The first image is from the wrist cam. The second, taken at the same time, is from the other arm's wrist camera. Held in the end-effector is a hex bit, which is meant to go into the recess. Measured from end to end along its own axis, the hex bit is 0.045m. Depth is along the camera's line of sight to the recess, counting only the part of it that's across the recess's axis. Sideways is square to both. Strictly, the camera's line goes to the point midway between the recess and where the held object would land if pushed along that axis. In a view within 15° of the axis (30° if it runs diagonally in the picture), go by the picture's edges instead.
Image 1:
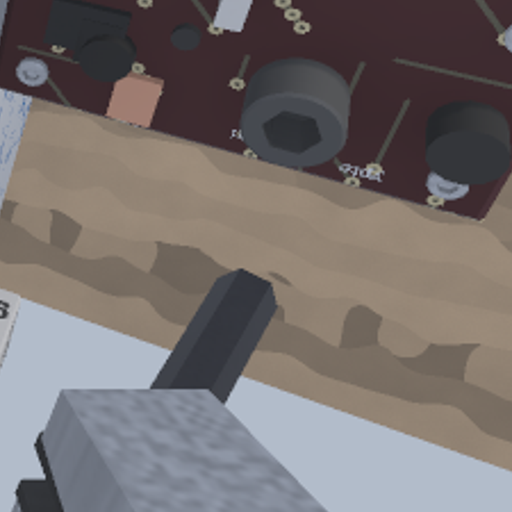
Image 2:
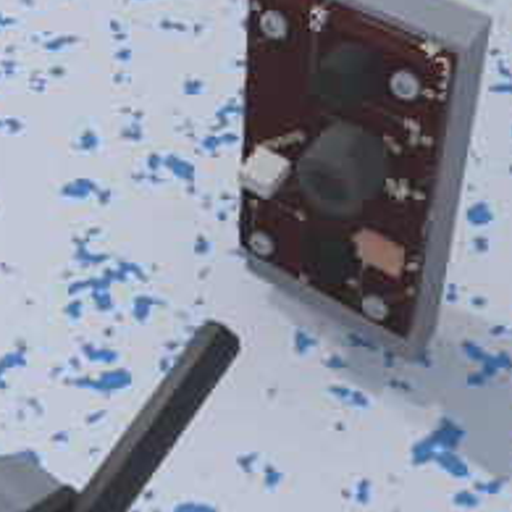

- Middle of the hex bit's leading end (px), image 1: (248, 290)
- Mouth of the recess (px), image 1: (291, 132)
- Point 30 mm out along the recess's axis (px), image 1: (266, 296)
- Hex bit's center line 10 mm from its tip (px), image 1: (215, 346)
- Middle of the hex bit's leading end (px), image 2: (225, 332)
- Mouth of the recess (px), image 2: (326, 187)
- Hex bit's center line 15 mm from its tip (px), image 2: (158, 426)
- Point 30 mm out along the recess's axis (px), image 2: (211, 328)
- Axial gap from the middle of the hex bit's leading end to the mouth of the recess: 2.9 cm
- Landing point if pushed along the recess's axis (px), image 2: (333, 197)
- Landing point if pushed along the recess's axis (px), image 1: (274, 136)

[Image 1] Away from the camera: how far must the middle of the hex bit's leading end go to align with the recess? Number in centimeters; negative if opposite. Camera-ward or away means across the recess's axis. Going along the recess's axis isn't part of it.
-0.1

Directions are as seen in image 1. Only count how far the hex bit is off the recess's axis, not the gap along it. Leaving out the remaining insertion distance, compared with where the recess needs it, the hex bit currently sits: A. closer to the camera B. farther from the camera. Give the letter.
B

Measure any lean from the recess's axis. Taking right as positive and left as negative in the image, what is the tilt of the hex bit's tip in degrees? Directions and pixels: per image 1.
11°

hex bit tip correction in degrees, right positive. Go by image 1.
-11

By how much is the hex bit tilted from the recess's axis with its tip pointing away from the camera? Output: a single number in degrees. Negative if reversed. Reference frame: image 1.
3

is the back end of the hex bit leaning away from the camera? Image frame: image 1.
no

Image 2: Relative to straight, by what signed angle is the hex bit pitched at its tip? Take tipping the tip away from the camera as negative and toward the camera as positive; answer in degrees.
+11°

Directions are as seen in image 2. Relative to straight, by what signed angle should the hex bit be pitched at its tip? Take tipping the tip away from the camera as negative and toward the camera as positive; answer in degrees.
-11°
